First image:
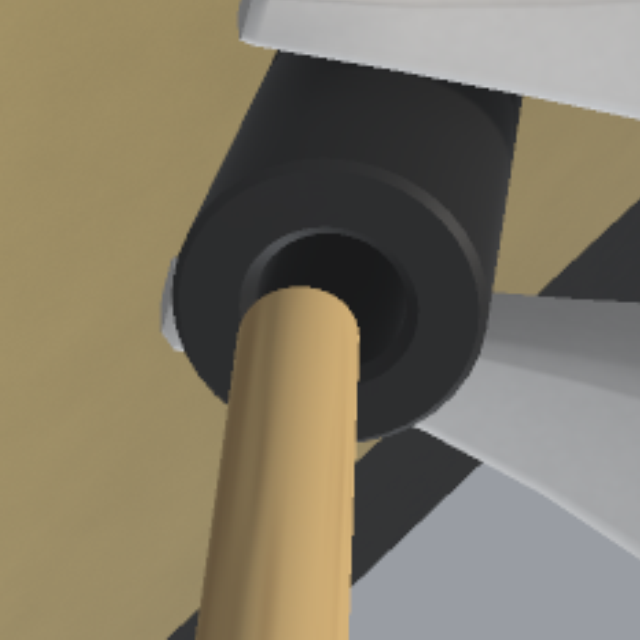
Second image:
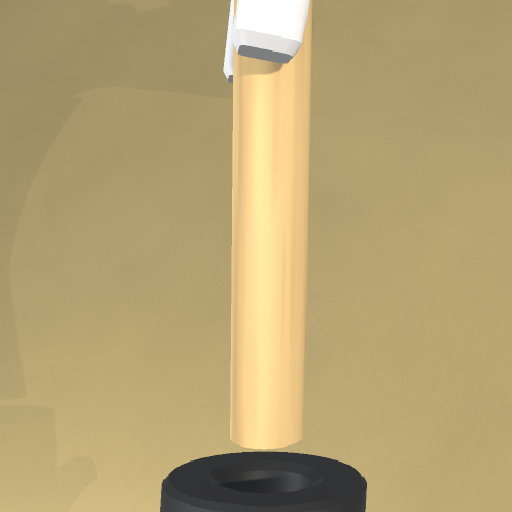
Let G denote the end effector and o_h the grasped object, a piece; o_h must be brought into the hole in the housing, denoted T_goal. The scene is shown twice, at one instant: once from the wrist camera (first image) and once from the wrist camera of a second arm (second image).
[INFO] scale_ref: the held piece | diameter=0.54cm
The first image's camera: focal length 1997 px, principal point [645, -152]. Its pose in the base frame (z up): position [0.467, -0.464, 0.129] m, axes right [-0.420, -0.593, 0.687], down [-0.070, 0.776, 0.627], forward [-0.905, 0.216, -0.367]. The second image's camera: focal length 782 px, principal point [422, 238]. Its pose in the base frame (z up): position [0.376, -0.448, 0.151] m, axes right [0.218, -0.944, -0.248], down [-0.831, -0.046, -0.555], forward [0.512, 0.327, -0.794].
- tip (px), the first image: [298, 339]
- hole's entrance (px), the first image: [328, 308]
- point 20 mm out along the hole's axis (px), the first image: [244, 577]
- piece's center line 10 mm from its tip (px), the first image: [286, 477]
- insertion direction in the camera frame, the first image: [0.00, -0.27, 0.96]
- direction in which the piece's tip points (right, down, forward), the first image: [-0.12, -0.32, 0.94]
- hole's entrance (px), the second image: [267, 475]
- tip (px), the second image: [267, 435]
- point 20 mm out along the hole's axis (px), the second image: [284, 204]
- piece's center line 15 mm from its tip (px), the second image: [270, 235]
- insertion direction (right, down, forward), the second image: [-0.06, 1.00, -0.02]
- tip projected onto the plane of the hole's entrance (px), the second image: [265, 471]
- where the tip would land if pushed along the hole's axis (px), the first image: [308, 309]

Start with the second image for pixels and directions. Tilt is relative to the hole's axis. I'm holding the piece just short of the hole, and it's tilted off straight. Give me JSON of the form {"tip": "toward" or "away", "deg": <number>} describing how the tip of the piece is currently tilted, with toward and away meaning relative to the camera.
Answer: {"tip": "away", "deg": 7.0}

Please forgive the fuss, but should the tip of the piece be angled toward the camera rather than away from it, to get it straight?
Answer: Yes

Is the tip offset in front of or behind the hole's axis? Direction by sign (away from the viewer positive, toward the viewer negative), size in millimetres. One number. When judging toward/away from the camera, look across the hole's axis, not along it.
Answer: 0.9

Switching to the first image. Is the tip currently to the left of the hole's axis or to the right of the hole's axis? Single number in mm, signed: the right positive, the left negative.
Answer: -0.9

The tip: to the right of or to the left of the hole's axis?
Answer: left
